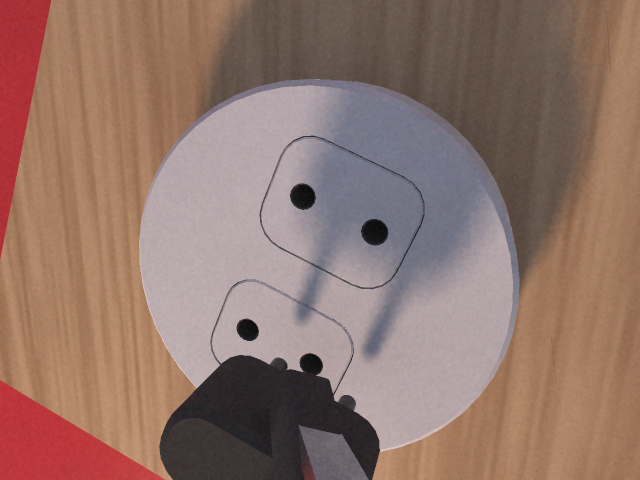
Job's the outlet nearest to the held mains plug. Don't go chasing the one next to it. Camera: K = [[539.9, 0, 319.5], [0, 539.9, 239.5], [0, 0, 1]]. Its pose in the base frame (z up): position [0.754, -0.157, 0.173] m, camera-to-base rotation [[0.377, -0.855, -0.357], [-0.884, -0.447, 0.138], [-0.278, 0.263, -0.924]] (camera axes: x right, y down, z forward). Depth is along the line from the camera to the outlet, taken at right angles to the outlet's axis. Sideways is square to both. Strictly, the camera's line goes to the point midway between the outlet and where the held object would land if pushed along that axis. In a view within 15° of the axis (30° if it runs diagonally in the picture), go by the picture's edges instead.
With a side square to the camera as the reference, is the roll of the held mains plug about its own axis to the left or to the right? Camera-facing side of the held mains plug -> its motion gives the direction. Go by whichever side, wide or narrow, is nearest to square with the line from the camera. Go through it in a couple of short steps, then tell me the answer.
Across its tip, its midline runs from (272, 360) to (355, 406)
Square to the camera, that would run from (273, 358) to (354, 408)
So it's rolled about 3° to the left
=> Left

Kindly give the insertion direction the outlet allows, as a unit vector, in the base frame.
[0.00, 0.00, -1.00]

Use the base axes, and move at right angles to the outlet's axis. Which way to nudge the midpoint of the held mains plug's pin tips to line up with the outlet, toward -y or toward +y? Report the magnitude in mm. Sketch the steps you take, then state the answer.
Move to the right ≈ -12.3 mm, along [-0.13, -0.99, 0.00]
Move away from the viewer ≈ 1.2 mm, along [-0.99, 0.13, 0.00]
y: -12.3 × -0.99 + 1.2 × 0.13 = 12.3 mm
=> +y, 12.3 mm

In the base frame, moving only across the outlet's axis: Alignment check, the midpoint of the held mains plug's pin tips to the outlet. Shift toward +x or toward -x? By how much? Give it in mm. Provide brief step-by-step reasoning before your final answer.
Move to the right ≈ -12.3 mm, along [-0.13, -0.99, 0.00]
Move away from the viewer ≈ 1.2 mm, along [-0.99, 0.13, 0.00]
x: -12.3 × -0.13 + 1.2 × -0.99 = 0.4 mm
=> +x, 0.4 mm

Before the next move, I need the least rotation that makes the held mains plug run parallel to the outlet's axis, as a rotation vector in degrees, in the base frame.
[0, -2, 0]
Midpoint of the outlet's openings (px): (279, 347)
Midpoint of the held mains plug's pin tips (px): (313, 383)
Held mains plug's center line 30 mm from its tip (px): (271, 456)
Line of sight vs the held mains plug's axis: 32 deg
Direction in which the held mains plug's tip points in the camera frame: [0.26, -0.23, 0.94]
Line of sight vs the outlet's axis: 34 deg
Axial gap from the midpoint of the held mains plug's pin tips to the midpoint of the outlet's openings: 6.2 mm
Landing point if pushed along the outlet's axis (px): (320, 370)
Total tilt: 2 deg
